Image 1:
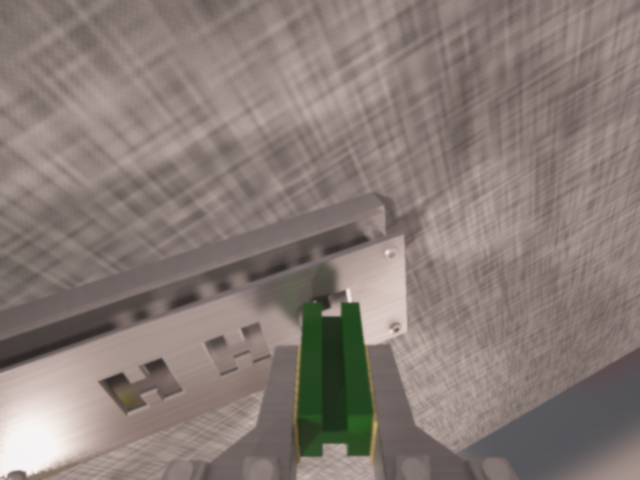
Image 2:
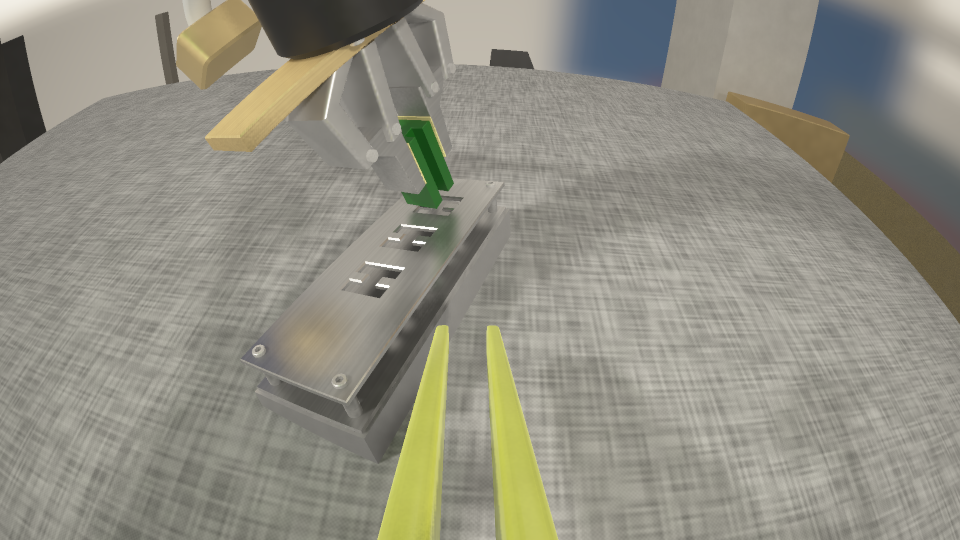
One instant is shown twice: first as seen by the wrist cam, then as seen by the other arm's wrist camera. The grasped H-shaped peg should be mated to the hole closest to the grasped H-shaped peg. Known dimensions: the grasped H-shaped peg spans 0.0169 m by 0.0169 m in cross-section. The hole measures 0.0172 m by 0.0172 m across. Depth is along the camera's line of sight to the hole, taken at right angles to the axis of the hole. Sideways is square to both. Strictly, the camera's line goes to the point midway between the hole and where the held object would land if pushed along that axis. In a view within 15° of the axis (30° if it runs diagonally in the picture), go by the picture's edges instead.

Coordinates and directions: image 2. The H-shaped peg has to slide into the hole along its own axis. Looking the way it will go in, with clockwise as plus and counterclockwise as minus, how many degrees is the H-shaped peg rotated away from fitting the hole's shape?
+8°

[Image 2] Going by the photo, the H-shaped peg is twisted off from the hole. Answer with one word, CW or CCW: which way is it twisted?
CW

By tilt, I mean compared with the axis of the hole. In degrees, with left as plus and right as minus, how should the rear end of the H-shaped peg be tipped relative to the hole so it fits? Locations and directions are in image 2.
-12°

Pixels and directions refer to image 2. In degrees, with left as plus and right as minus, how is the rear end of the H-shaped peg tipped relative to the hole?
+12°

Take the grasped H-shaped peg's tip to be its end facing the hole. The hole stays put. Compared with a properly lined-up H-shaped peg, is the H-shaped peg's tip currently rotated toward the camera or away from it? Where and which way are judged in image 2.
The tip is rotated 15° away from the camera.

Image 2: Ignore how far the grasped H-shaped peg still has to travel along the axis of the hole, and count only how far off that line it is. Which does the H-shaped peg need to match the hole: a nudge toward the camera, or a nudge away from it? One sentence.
It needs a nudge toward the camera.

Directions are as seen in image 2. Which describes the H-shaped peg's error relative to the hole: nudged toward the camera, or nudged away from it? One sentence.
It's nudged away from the camera.

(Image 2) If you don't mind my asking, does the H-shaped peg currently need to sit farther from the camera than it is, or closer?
closer

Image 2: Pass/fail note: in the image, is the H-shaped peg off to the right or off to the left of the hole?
Off to the left
